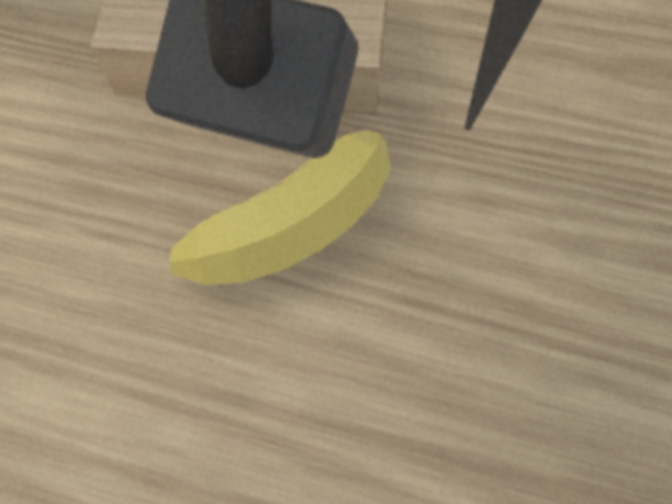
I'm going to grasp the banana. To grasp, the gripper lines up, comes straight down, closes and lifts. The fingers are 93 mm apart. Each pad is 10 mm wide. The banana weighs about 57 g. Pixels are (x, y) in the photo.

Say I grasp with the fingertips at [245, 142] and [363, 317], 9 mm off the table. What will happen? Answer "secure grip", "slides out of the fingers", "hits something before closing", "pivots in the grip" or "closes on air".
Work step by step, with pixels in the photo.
Way in: clear.
The fingers overlap it by 21 mm from their tips.
Width at the pads: 34 mm
Once gripped, the pads press on it head-on.
Weight: about 57 g
Center of mass: [292, 212], 3 mm horizontally from the middle of where it's gripped
The pads can hold that.
Answer: secure grip
